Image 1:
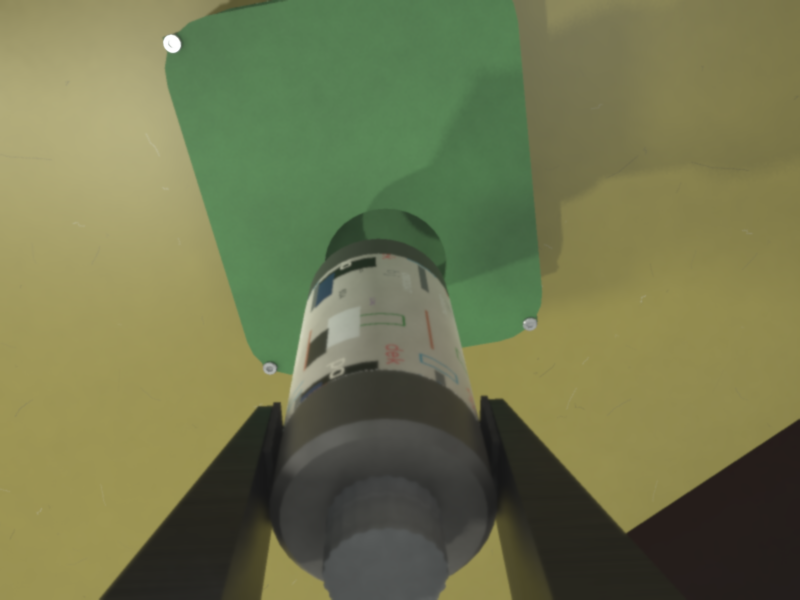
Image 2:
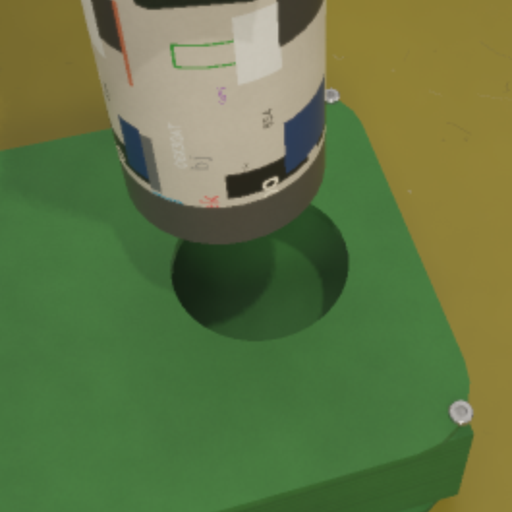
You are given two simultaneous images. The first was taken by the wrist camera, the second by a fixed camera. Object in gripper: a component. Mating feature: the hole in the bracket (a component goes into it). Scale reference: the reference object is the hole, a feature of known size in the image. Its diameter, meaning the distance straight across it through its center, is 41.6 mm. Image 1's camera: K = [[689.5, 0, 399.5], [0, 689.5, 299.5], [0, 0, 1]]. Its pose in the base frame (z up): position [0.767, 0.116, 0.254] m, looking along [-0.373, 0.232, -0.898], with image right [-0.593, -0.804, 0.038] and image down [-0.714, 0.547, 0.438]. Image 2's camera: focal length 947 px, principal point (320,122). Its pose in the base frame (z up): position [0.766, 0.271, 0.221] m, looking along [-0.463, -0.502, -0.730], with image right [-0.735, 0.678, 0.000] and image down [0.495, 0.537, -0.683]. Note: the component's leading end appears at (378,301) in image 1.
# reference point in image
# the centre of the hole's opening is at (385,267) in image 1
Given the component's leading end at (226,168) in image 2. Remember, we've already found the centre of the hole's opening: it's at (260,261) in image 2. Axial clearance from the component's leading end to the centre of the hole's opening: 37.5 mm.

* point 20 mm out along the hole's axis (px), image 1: (387,292)
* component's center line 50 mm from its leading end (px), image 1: (381,399)
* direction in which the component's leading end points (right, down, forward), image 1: [-0.04, -0.44, 0.90]
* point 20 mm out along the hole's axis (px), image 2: (255,208)
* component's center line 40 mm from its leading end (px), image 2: (208,16)
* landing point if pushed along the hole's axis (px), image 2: (237,273)
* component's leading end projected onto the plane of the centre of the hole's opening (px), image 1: (377,252)
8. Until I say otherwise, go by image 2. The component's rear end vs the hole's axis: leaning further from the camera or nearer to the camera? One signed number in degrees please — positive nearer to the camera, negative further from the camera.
0
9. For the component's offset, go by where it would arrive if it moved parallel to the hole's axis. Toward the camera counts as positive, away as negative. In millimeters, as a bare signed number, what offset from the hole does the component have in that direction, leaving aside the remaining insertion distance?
2.7
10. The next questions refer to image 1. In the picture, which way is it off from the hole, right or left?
left
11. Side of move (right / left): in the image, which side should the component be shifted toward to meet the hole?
Right
